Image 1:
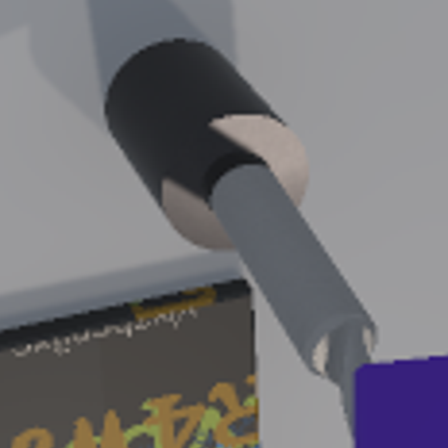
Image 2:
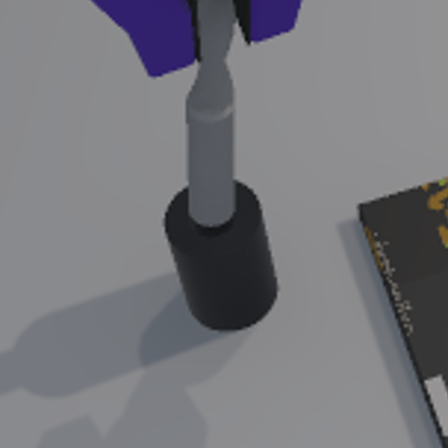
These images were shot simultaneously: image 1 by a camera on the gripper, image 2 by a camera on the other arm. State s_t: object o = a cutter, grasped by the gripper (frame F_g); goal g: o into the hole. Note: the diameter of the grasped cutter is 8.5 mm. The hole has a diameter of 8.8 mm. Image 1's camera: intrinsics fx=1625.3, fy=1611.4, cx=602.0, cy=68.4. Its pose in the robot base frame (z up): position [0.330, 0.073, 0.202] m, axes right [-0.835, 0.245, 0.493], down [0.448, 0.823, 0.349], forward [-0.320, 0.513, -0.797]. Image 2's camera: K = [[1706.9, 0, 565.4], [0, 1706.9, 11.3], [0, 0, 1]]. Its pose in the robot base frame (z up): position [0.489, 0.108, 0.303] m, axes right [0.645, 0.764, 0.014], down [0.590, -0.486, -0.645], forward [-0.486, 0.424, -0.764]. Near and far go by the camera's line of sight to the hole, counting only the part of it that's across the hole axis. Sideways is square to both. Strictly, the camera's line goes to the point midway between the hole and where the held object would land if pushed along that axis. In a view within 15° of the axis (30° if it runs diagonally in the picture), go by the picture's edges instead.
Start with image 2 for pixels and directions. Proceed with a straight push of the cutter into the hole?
Not yet. Swing the cutter's tail end 8° to the left, pivoting on its leading end. Then push it straight in.
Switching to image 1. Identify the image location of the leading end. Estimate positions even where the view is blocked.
(242, 190)
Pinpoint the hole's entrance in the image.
(236, 183)
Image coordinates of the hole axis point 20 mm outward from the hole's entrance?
(292, 254)
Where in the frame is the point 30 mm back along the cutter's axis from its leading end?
(335, 336)
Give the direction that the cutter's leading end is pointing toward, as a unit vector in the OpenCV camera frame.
[-0.49, -0.48, 0.73]
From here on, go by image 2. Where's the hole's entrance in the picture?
(212, 217)
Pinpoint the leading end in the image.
(211, 210)
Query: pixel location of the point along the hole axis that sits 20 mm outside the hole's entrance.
(197, 156)
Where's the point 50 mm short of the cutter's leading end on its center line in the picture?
(209, 33)
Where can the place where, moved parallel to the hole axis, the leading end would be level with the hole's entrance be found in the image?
(213, 216)
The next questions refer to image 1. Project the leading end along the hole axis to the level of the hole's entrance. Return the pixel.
(237, 183)
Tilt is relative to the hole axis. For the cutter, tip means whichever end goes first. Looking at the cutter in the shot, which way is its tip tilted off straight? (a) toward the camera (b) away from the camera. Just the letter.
a
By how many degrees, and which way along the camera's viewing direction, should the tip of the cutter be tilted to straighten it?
8° away from the camera
